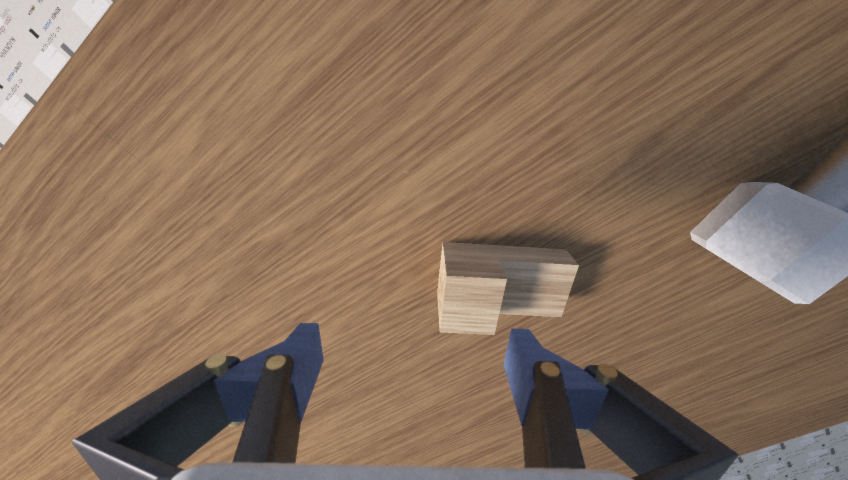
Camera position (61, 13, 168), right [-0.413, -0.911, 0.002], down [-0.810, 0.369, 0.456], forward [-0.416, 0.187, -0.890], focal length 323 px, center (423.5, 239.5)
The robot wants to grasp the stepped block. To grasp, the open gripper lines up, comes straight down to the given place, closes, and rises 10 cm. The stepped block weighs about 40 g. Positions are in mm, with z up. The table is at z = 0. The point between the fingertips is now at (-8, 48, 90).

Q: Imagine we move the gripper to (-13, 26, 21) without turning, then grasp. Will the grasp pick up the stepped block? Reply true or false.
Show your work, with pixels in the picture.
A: Open fingertips: (403, 234) and (521, 238)
Their height above the table: 21 mm
Way in: clear.
Between the pads: nothing. They close 6 mm to the side of it.
Answer: false
